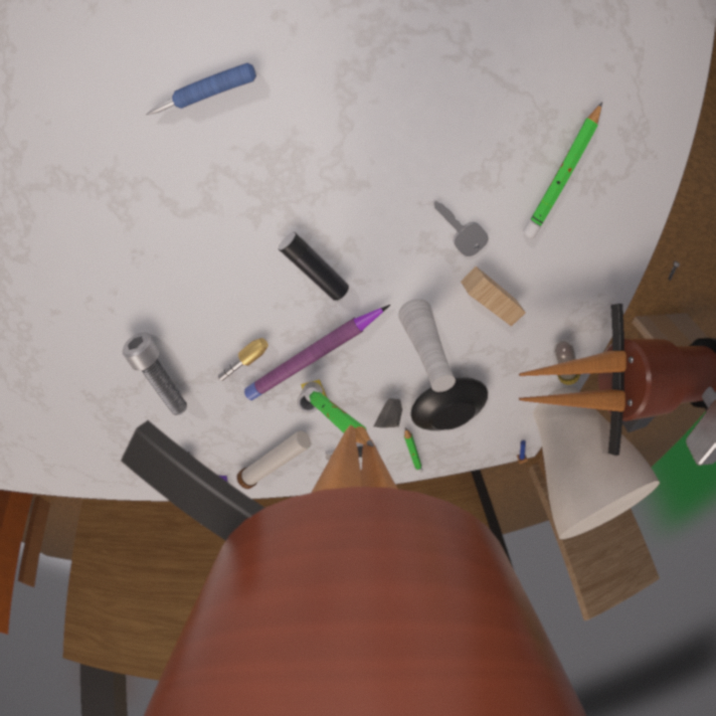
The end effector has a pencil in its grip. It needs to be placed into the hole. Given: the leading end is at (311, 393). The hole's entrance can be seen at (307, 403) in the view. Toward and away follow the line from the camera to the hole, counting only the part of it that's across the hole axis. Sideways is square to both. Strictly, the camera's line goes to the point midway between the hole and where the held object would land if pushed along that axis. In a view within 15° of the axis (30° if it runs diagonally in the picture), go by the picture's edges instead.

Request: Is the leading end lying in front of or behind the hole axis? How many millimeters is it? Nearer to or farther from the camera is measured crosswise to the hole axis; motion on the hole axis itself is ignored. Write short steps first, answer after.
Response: Leading end at (311, 393), hole at (307, 403)
Gap along the axis ≈ 10.4 mm
Pushed straight in, it lands at (312, 389)
Its miss has a component of 14.2 px toward the viewer
Scale that way ≈ 1.29 px/mm
Offset = 14.2 / 1.29 = 11.0 mm
Answer: 11.0 mm in front
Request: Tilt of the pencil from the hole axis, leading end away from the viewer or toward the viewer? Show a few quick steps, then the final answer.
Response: Leading end at (311, 393)
50 mm back along its center line: (332, 412)
If it were straight, that would be at (301, 418)
The difference has a component of 15.7 px toward the viewer
At about 1.62 px/mm, that's 15.7 / 1.62 = 9.7 mm
Its tail end leans asin(9.7 / 50) = 11° that way, so its leading end points away from the viewer
Answer: away
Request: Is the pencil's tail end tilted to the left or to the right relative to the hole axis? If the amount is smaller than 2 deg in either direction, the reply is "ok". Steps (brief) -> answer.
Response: Leading end at (311, 393)
50 mm back along its center line: (332, 412)
If it were straight, that would be at (301, 418)
The difference has a component of 27.0 px to the right
At about 1.74 px/mm, that's 27.0 / 1.74 = 15.5 mm
Its tail end leans asin(15.5 / 50) = 18° that way, so its leading end points to the left
Answer: right
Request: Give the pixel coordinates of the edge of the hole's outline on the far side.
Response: (305, 409)
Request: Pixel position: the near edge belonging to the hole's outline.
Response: (310, 396)
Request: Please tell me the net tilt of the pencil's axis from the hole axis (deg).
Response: 21
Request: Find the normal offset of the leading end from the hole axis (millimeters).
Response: 11.0
